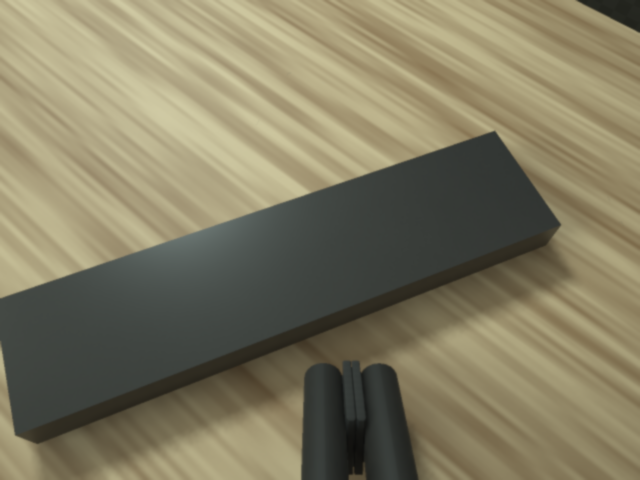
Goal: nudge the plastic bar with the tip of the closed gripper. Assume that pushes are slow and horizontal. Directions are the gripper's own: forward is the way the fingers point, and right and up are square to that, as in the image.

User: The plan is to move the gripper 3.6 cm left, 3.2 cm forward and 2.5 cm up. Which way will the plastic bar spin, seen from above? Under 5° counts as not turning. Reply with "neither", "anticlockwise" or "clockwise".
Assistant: clockwise
